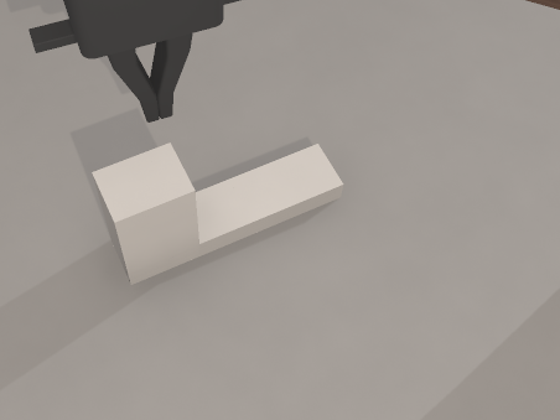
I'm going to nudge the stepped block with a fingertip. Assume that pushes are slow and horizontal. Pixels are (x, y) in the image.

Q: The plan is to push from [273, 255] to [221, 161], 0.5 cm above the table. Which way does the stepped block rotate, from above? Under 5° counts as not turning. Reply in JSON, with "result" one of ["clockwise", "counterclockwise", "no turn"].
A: {"result": "counterclockwise"}
